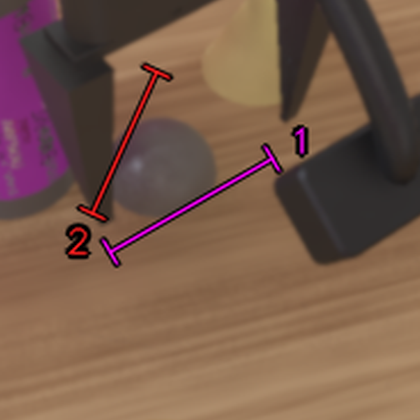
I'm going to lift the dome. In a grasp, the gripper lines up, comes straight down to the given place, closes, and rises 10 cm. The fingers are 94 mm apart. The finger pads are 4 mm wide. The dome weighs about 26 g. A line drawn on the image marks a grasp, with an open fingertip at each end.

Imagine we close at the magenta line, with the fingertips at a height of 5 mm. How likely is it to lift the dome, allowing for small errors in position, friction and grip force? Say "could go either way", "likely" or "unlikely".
unlikely
